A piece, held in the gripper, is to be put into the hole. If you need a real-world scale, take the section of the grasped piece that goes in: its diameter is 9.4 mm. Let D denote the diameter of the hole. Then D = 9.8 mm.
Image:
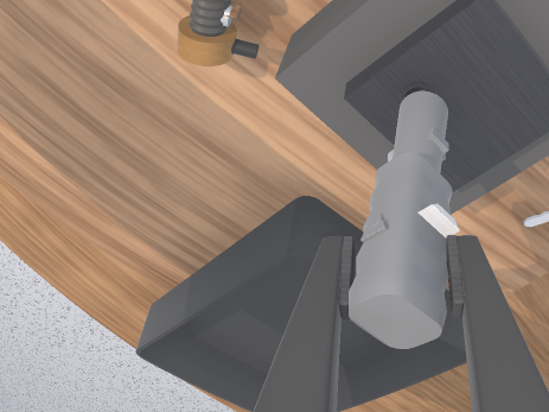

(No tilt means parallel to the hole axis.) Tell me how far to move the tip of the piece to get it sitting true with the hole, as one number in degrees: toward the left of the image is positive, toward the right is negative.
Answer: 6°

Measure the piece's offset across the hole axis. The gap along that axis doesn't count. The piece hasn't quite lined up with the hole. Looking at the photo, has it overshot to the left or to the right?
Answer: It has overshot to the right.

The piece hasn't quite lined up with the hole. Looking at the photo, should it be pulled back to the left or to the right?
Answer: It should be pulled back to the left.

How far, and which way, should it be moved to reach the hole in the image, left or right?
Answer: 2.4 mm left

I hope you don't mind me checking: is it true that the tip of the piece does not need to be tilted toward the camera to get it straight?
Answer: No
